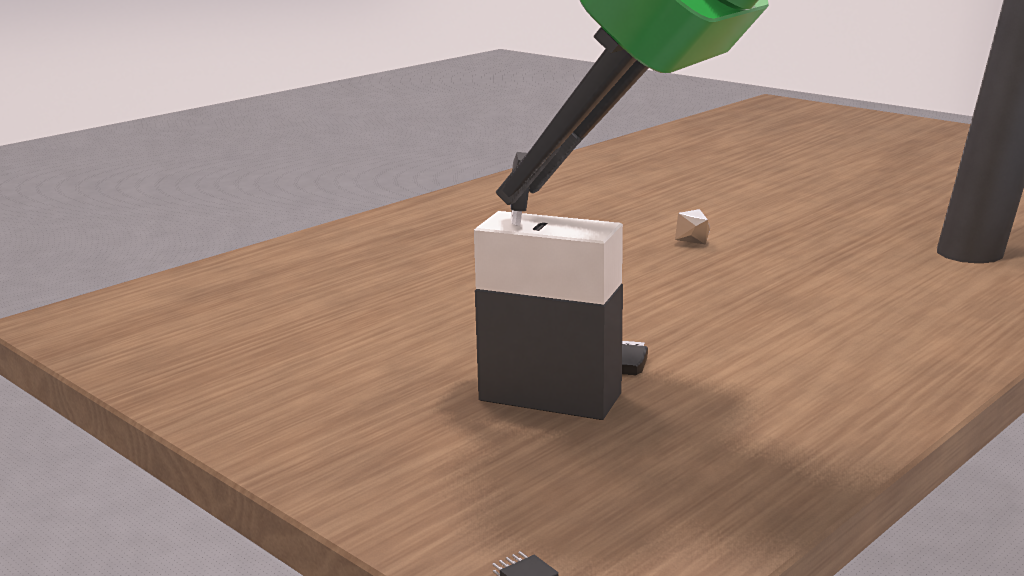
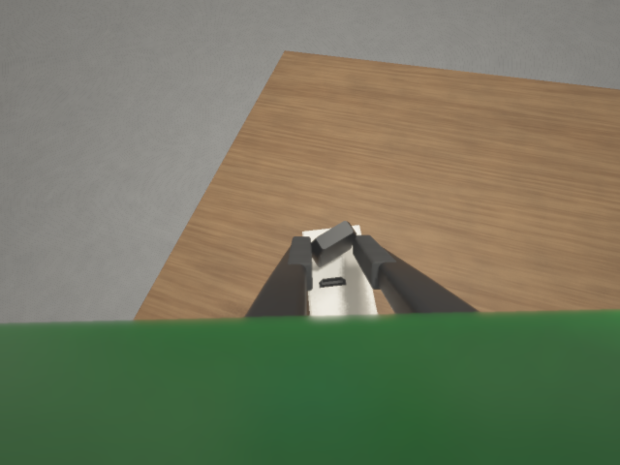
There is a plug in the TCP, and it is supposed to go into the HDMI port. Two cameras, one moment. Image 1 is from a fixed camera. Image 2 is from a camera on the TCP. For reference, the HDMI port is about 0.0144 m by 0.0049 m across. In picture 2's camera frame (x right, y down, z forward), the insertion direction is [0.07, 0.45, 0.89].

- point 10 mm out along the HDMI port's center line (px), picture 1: (539, 208)
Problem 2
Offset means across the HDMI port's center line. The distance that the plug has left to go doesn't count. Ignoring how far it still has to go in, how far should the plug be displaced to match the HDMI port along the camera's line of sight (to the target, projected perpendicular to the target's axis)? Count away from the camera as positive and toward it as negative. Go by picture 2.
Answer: -14.3 mm
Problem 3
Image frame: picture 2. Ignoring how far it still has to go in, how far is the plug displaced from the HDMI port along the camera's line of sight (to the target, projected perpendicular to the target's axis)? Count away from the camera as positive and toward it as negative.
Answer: +14.3 mm
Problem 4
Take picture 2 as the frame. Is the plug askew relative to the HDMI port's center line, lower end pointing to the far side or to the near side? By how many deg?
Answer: 8° to the far side
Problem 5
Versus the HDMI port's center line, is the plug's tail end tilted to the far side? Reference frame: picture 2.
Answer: no
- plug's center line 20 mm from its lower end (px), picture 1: (519, 185)
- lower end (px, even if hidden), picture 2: (330, 255)
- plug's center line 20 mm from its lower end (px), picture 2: (332, 245)
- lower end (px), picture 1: (515, 221)
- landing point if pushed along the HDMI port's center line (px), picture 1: (515, 223)
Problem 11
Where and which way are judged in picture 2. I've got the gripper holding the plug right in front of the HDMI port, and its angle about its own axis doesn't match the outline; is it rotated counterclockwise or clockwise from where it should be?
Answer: It's rotated 25° counterclockwise from where it should be.
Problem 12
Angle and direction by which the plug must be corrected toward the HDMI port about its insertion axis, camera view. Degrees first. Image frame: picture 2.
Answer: 25° clockwise
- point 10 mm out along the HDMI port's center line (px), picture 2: (332, 276)
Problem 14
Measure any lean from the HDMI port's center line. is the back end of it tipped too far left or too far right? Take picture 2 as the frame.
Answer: right
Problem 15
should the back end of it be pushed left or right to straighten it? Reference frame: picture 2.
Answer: left
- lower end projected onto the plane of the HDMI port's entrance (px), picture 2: (330, 256)
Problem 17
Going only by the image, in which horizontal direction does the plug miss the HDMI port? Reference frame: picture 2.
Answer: Leftward
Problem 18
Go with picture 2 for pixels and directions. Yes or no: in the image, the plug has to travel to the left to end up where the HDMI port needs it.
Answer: No
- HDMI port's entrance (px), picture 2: (332, 282)
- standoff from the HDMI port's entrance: 1.3 mm
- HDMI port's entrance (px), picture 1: (539, 226)
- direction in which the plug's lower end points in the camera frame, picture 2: [0.02, 0.33, 0.94]
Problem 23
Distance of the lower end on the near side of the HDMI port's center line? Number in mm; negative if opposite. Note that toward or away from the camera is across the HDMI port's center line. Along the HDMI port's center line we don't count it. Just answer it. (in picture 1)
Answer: -6.0
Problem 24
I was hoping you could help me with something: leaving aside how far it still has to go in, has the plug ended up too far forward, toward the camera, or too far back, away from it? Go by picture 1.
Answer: back
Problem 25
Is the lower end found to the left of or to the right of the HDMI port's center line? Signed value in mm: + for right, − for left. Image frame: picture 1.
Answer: -13.1
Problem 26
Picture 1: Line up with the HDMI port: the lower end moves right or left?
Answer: right
